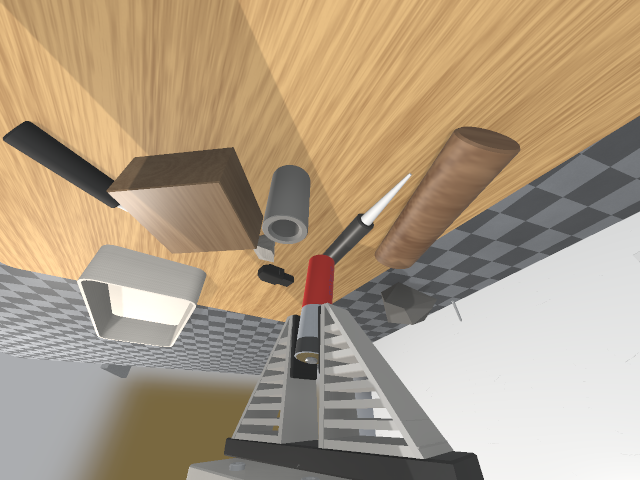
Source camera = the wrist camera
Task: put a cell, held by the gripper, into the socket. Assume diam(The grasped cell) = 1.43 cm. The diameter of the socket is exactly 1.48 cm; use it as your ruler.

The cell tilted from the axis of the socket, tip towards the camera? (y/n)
No

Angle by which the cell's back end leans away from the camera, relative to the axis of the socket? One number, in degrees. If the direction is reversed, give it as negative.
-5

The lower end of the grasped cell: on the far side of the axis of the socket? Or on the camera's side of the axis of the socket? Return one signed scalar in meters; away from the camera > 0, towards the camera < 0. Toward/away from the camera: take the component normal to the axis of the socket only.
+0.0139

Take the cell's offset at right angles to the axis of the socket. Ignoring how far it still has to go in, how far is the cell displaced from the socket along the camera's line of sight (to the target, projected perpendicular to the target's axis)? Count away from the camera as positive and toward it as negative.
+13.9 mm

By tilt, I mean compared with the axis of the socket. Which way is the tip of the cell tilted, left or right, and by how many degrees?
Right, 5 degrees

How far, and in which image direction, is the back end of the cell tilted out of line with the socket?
5° to the left
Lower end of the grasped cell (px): (321, 262)
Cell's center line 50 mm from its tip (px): (311, 358)
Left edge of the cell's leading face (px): (309, 260)
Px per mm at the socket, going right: 1.9
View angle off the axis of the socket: 51°
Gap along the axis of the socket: 0.0094 m
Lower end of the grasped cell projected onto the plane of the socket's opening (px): (321, 248)
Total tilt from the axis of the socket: 7°
